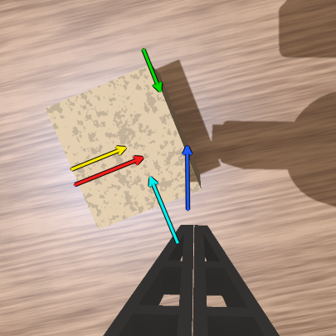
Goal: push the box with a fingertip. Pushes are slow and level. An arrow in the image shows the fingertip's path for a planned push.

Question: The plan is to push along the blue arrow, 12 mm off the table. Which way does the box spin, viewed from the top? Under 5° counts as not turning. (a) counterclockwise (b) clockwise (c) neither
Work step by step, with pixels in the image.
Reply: The push goes from (187, 209) to (187, 147).
In the image, it goes mostly up.
The center of mass is at (131, 145). Projected to the push's height, it's at (136, 143).
The push's line passes right of the center of mass.
Pushing up, right of the center of mass, turns it counterclockwise.
Answer: a
